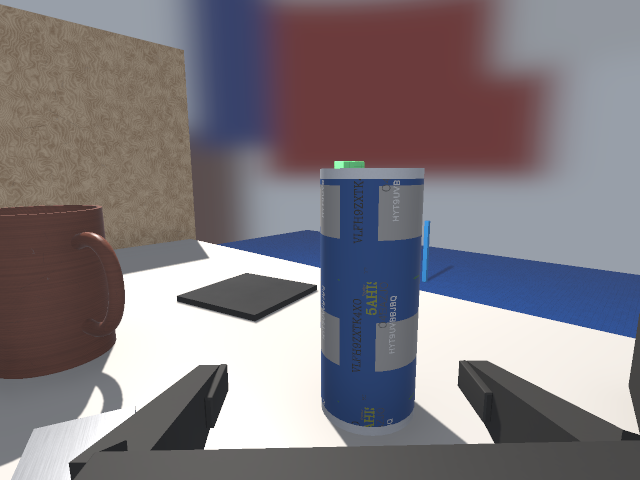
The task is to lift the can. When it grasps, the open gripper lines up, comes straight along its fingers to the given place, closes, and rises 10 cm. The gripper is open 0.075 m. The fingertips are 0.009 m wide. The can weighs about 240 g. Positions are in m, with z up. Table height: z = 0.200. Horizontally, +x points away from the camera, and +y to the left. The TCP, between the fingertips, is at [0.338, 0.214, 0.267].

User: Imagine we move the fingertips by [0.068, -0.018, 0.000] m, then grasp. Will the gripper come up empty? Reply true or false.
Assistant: true

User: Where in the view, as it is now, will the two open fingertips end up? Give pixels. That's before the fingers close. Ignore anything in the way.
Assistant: [297, 303] and [445, 301]

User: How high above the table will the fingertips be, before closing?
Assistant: 0.067 m

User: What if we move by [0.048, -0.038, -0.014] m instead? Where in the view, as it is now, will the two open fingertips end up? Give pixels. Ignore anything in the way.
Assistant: [337, 347] and [499, 345]

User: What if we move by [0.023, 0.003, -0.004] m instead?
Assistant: [235, 356] and [429, 353]
